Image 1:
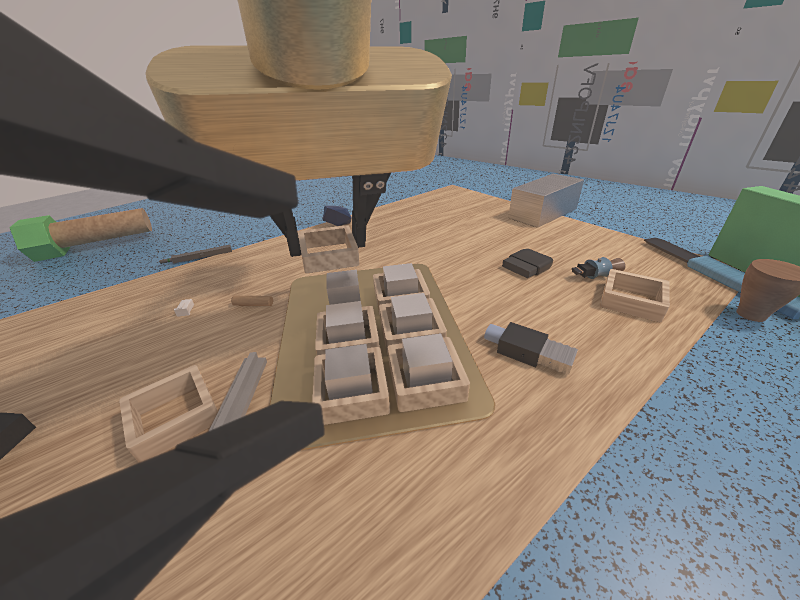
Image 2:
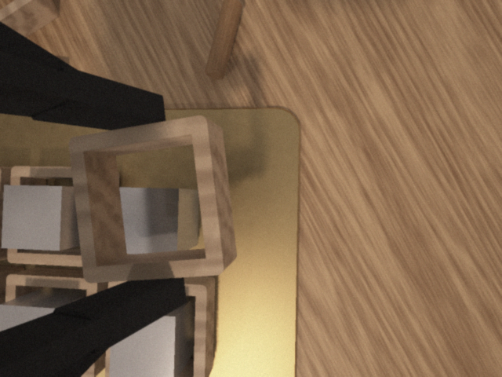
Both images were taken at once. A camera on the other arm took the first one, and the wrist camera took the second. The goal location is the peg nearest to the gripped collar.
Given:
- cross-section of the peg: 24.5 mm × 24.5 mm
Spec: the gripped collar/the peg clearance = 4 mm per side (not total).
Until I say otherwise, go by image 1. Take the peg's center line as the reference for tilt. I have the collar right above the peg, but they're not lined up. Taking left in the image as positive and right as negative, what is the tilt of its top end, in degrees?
-2°

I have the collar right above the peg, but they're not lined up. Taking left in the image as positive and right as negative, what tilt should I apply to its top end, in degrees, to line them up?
2°

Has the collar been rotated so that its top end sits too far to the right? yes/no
yes

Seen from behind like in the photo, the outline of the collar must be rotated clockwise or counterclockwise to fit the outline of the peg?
clockwise

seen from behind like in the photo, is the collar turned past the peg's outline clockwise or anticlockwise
anticlockwise

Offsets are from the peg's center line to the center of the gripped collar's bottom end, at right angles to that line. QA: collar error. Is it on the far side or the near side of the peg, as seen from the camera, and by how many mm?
Far side, 14 mm

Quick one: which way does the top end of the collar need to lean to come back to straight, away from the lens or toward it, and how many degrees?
Away from the lens, 5°

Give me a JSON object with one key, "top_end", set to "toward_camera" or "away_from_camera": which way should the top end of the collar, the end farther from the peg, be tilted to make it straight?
{"top_end": "away_from_camera"}

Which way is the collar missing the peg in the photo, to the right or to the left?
It's missing it to the left.

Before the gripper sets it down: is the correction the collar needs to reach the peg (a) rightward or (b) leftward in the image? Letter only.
a
